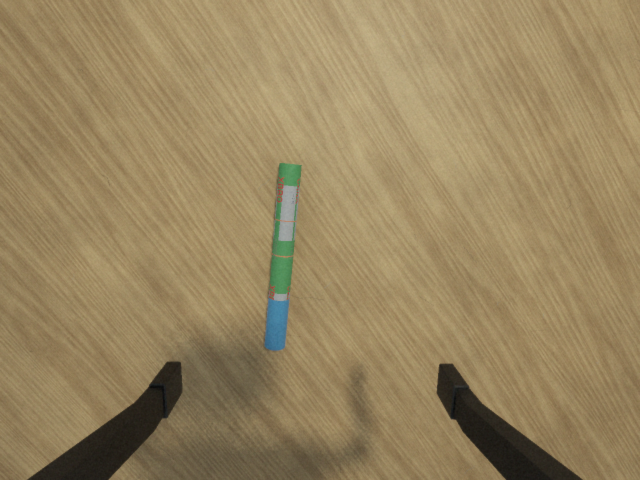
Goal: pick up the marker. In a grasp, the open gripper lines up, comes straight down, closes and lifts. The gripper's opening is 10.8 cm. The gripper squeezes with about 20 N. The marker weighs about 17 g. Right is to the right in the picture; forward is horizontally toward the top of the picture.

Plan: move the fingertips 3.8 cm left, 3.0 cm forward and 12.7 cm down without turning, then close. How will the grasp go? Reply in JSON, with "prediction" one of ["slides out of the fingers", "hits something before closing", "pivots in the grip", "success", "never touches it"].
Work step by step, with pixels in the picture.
Open fingertips: [188, 245] and [332, 247]
Their height above the table: 0.5 cm
Way in: clear.
The fingers overlap it by 1.1 cm from their tips.
Width at the pads: 1.7 cm
Once gripped, the pads press on it head-on.
Weight: about 17 g
Center of mass: [282, 259], 0.9 cm horizontally from the middle of where it's gripped
The pads can hold that.
Answer: {"prediction": "success"}

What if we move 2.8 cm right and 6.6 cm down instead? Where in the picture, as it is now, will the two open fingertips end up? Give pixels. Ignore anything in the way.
[268, 314] and [446, 316]

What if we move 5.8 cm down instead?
[218, 320] and [403, 322]

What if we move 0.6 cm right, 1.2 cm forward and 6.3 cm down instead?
[229, 297] and [413, 299]

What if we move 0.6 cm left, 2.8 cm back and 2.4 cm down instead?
[191, 401] and [405, 402]
